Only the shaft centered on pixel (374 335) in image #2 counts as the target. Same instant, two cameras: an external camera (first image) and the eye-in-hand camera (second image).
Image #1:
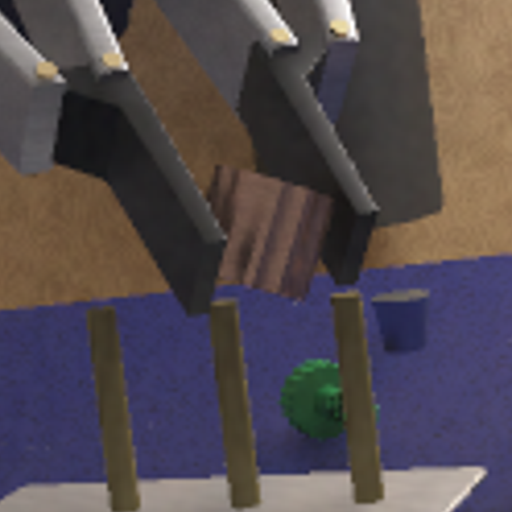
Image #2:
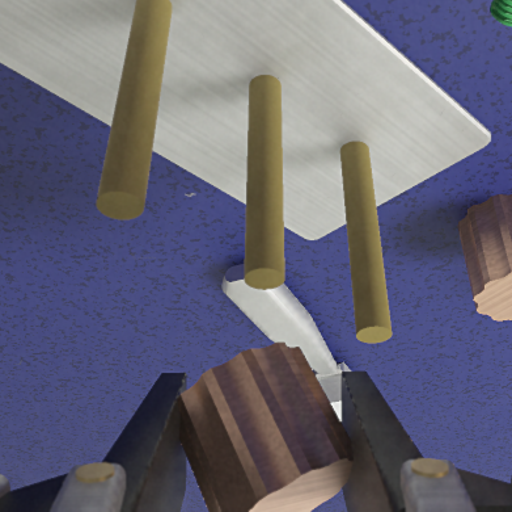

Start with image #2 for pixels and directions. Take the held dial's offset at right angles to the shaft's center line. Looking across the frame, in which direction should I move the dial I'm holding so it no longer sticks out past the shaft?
To the right.
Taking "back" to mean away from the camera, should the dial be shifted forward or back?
forward
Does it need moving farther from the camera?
No.
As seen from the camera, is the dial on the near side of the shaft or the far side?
far
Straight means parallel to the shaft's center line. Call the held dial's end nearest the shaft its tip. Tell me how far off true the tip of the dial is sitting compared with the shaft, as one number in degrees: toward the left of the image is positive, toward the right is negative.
26°
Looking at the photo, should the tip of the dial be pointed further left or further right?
It should be pointed further right.
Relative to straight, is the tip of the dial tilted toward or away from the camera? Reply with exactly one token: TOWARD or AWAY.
TOWARD
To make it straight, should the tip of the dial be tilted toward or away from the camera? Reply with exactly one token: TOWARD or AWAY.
AWAY
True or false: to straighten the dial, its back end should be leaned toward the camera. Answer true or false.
true
